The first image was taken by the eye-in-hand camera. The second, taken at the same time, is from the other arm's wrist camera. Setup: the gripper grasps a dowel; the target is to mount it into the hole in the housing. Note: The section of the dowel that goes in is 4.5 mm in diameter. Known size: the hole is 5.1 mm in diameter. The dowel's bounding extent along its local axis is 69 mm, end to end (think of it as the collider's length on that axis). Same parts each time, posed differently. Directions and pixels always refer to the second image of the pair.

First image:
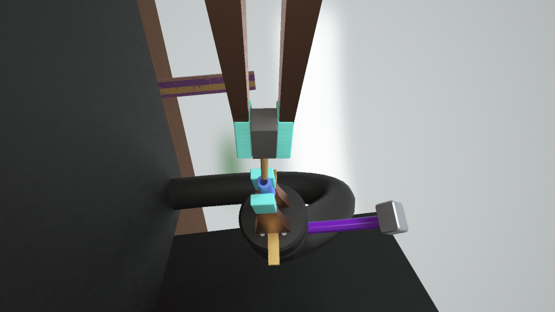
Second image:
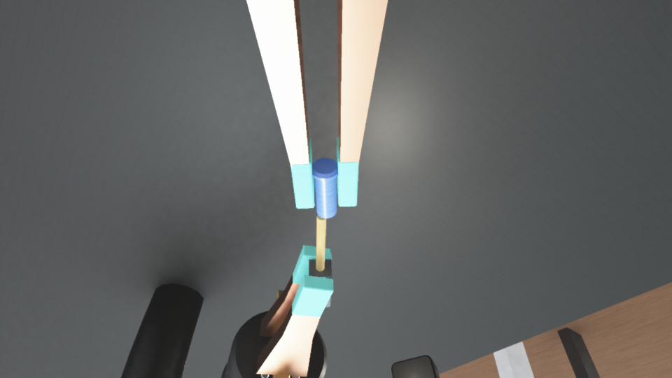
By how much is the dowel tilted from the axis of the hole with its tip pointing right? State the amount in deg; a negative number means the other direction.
3
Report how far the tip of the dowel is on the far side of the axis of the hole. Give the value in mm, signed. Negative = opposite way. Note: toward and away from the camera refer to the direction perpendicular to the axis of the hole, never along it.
-1
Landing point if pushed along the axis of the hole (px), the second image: [321, 213]

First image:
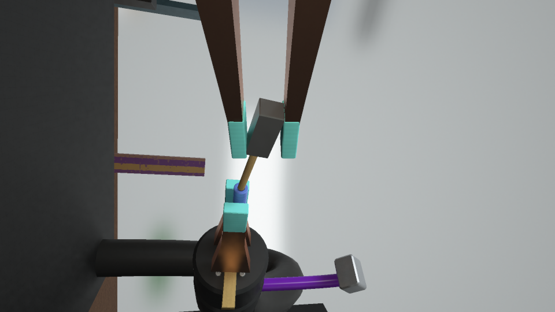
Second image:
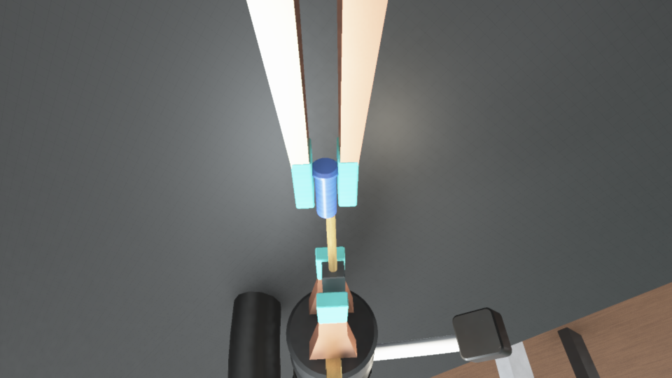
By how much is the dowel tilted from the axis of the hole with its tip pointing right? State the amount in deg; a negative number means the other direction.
-1
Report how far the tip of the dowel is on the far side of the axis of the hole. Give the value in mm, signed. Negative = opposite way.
0
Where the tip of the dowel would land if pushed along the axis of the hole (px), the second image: [330, 210]

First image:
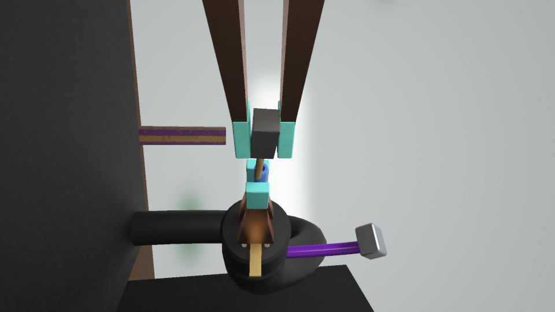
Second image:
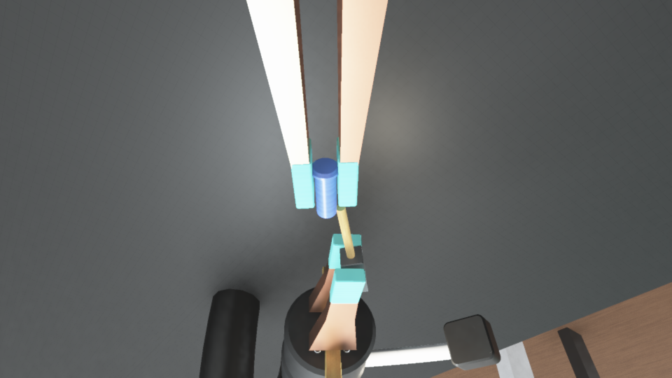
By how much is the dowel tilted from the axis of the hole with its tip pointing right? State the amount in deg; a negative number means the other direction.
-8
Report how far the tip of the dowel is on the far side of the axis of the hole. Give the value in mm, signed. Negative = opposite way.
3
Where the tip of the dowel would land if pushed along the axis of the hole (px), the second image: [340, 206]

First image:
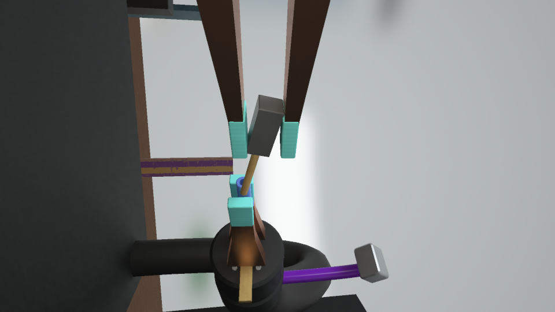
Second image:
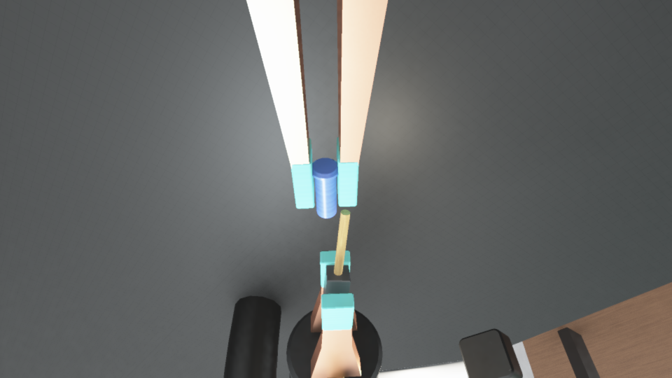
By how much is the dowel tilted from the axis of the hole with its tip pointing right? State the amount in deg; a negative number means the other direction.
6
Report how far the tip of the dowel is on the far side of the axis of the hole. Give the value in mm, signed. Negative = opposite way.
0
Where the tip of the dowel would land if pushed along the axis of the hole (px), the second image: [345, 211]
